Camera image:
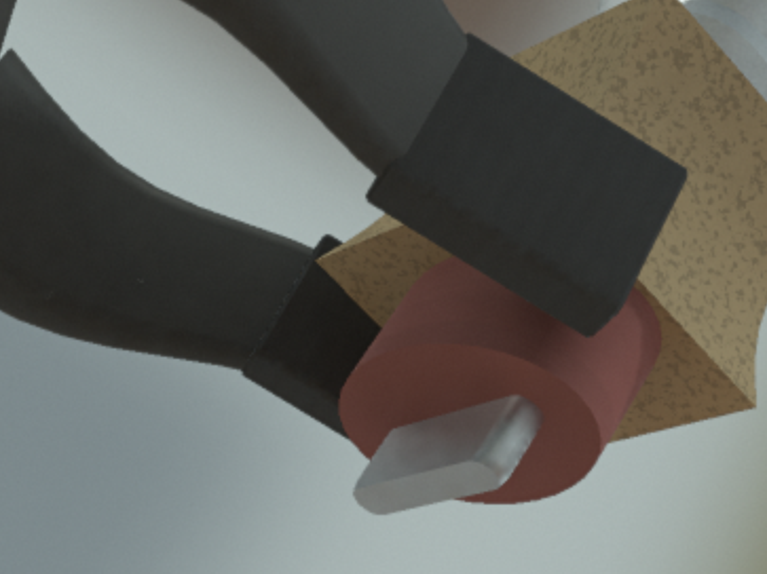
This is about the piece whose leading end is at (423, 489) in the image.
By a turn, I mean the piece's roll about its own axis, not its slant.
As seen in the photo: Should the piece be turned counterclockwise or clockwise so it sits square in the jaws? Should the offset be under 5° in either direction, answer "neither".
counterclockwise
